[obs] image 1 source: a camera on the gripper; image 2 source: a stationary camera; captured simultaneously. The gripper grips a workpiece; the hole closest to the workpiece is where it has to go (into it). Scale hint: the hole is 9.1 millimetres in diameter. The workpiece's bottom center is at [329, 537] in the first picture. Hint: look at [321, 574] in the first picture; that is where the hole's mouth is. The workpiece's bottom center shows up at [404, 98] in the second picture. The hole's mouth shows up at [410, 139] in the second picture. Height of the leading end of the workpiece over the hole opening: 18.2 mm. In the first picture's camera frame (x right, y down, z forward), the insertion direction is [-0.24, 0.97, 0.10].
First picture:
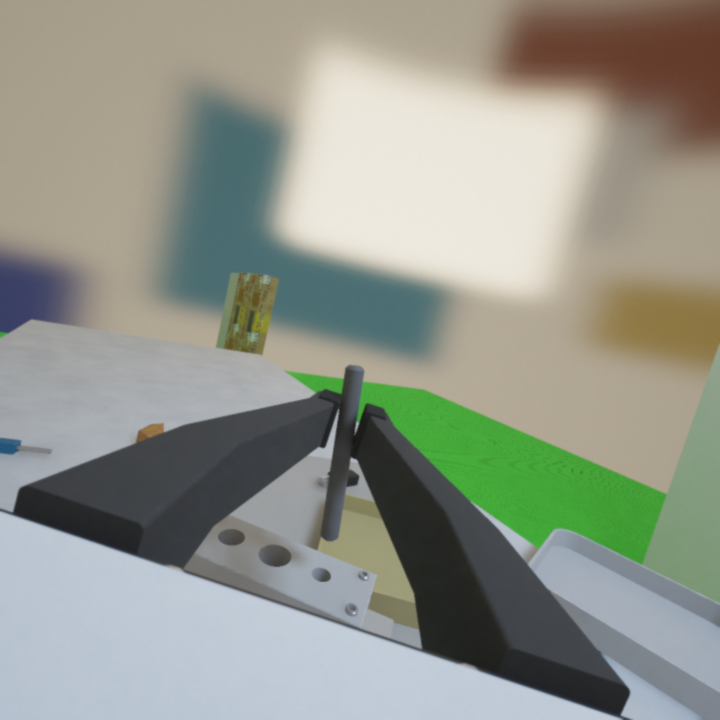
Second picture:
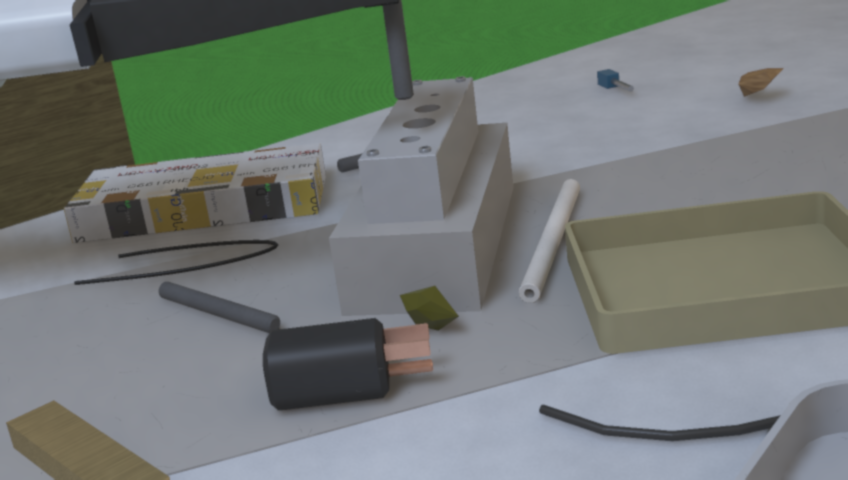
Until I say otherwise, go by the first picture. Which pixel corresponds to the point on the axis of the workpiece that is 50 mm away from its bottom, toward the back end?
[345, 430]

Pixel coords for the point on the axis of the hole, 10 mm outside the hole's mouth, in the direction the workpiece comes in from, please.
[326, 554]

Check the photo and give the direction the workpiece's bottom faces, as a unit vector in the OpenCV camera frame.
[-0.15, 0.98, 0.10]

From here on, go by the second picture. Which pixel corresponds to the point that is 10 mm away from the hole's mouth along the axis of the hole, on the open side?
[407, 117]

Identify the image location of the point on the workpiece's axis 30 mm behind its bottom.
[395, 29]

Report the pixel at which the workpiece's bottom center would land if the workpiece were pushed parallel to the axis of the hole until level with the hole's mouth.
[409, 138]

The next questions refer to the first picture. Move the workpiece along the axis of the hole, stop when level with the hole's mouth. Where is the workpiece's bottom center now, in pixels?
[319, 574]

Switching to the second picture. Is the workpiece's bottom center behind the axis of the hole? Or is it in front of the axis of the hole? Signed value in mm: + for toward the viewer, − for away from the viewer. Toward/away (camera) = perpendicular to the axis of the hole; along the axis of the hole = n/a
-0.7

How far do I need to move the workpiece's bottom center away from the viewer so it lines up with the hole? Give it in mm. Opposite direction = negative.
-0.7
